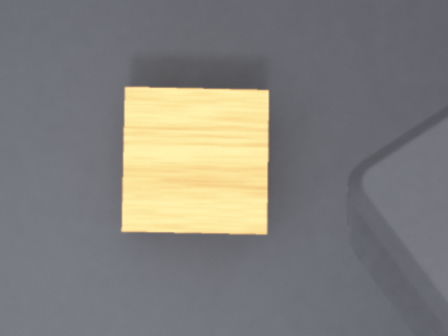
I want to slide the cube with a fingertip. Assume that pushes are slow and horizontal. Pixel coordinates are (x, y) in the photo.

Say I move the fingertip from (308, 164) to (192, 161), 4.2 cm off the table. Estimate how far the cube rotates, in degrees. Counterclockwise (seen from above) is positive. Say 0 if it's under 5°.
0
